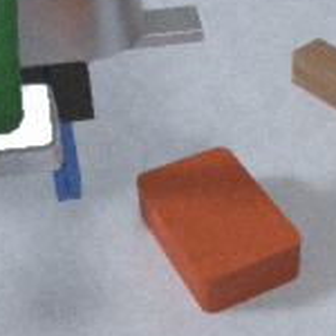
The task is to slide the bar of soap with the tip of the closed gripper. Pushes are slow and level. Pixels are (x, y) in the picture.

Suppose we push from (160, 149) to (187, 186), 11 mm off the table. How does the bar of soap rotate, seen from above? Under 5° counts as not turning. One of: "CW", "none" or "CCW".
none
